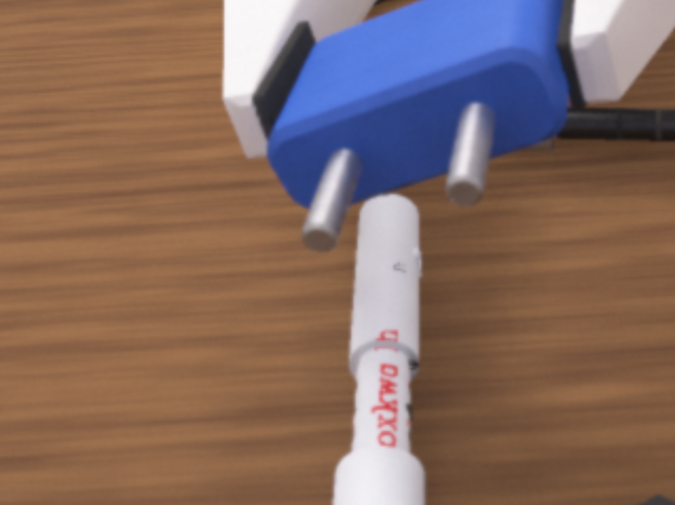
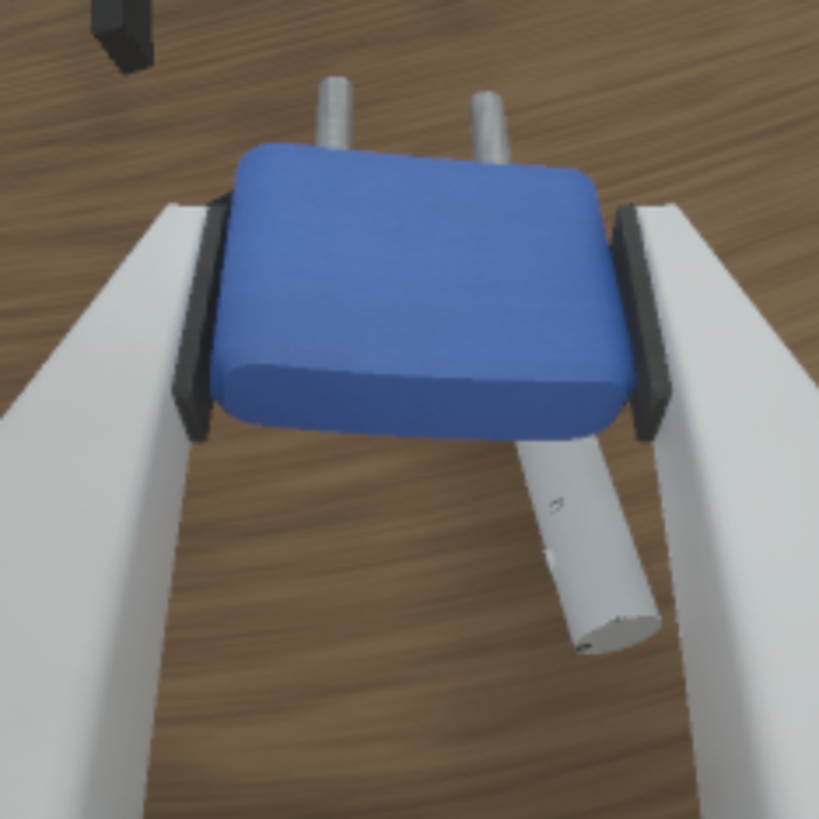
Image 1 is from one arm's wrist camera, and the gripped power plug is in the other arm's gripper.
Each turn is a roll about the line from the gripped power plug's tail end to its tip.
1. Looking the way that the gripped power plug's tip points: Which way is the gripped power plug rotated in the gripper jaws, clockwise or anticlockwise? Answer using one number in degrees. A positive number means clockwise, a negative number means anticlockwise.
10

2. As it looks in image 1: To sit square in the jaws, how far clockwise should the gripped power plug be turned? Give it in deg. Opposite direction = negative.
10

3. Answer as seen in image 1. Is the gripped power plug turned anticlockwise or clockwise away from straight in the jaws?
Anticlockwise
